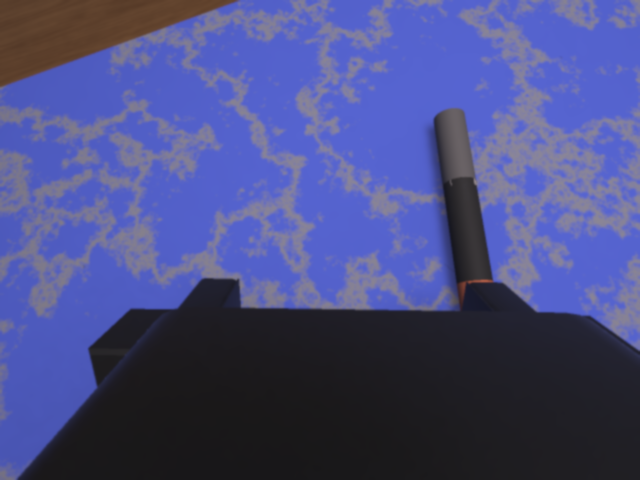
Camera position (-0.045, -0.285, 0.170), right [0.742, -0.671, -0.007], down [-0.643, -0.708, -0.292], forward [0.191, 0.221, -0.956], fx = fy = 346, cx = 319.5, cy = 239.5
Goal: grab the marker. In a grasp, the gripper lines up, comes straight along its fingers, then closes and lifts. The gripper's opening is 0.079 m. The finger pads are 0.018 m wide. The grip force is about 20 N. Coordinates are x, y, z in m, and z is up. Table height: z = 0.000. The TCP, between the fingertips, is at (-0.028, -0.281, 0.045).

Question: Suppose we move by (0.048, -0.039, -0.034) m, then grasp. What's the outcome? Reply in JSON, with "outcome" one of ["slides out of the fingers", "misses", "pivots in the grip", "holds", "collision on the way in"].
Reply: {"outcome": "holds"}

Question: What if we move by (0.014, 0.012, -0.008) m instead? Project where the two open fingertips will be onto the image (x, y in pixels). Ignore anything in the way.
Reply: (255, 256) and (455, 258)
